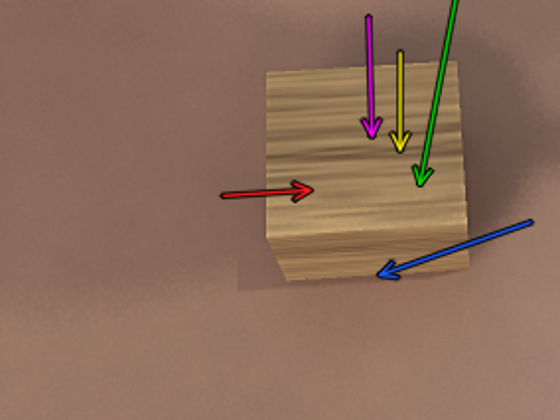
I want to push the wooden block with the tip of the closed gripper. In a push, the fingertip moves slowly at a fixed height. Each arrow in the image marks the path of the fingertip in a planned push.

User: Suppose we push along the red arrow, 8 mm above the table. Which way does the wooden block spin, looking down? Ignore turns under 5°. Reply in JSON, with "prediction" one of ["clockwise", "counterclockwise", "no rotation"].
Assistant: {"prediction": "no rotation"}
